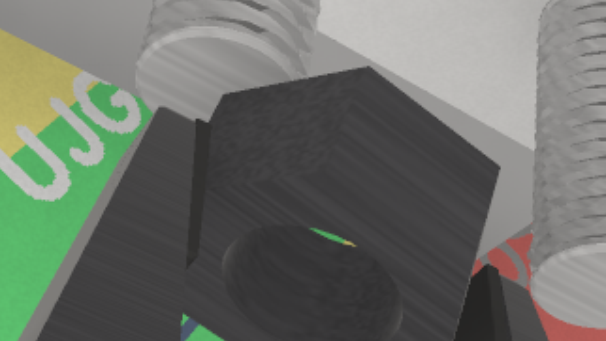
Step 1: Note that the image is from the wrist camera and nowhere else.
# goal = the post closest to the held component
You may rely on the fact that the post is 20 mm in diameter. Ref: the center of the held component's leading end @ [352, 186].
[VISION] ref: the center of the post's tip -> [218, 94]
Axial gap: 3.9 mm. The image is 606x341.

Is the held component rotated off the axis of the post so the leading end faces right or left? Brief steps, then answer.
Leading end at [352, 186]
10 mm back along its center line: [329, 246]
If it were straight, that would be at [343, 256]
The difference has a component of 16.2 px left
At about 8.92 px/mm, that's 16.2 / 8.92 = 1.8 mm
Its rear end leans asin(1.8 / 10) = 10° that way, so its leading end points right
Final answer: Right
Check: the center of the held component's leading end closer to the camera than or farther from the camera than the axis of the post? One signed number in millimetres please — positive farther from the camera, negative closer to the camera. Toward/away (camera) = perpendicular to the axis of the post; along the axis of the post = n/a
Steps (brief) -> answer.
Leading end at [352, 186], post at [218, 94]
Gap along the axis ≈ 3.9 mm
Pushed straight on, it lands at [356, 160]
Its miss has a component of 40.4 px farther from the camera
Scale that way ≈ 5.59 px/mm
Offset = 40.4 / 5.59 = 7.2 mm
Final answer: 7.2
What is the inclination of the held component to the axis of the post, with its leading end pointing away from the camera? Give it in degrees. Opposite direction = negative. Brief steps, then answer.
If it were straight, the held component would be seen about 52° from end-on
It's seen about 46° from end-on
Its rear end leans 52 - 46 = 6° closer to the camera, so its leading end points farther from the camera
Final answer: 6
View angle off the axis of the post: 49 degrees
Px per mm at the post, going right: 8.9
